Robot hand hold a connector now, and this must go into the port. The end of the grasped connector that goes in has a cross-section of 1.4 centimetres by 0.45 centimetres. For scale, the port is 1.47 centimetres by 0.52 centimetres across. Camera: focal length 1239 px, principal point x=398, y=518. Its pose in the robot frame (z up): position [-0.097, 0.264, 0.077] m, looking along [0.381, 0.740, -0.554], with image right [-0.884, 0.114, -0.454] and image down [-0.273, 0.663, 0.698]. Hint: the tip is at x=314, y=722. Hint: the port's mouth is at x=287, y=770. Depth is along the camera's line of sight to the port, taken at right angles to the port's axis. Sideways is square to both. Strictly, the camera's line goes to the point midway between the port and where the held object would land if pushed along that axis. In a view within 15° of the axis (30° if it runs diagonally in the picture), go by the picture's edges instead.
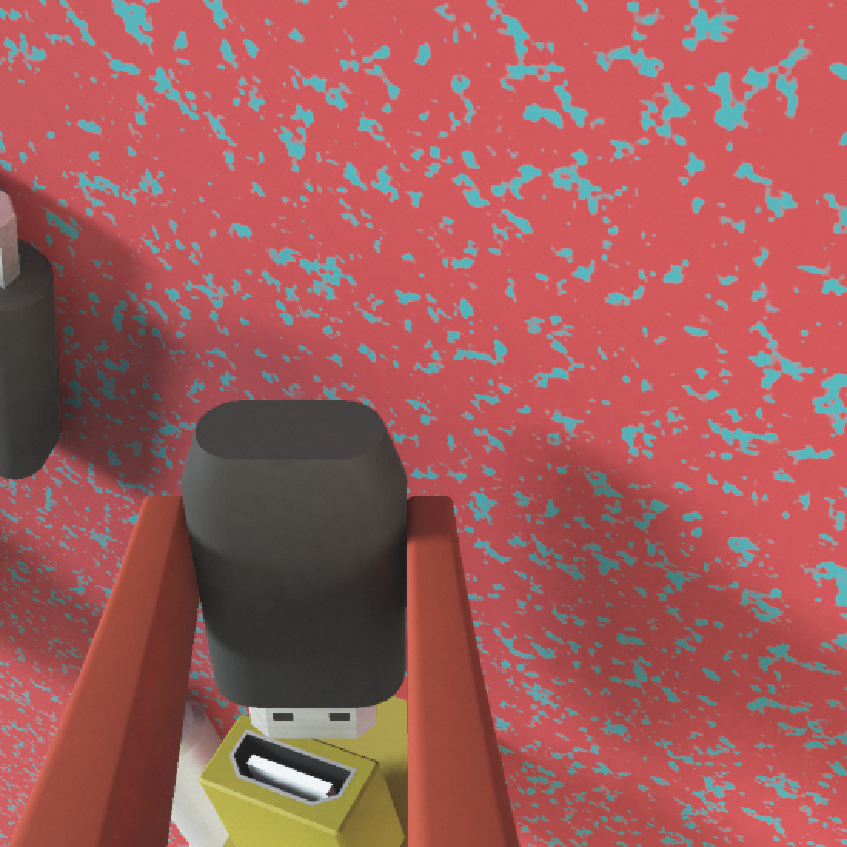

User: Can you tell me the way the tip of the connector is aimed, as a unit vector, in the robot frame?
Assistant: [0.08, 0.99, 0.10]
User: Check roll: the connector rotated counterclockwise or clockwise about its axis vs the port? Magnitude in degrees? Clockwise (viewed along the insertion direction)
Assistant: Counterclockwise, 28 degrees
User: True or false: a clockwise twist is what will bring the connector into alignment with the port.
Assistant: True
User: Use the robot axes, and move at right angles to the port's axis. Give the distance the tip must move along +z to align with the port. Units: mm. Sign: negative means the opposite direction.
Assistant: 3.4
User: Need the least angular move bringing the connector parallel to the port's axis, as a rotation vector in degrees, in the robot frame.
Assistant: [-6, 0, 9]
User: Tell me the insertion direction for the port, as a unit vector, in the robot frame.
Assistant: [-0.07, 1.00, 0.00]
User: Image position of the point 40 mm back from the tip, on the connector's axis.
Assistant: x=292, y=460
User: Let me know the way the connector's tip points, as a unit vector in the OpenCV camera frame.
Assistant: [0.00, 0.71, 0.71]
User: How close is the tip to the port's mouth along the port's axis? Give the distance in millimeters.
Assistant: 6.8 mm
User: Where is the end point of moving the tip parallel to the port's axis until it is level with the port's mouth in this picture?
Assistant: x=327, y=755
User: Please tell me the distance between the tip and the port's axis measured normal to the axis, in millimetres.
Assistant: 4.9 mm
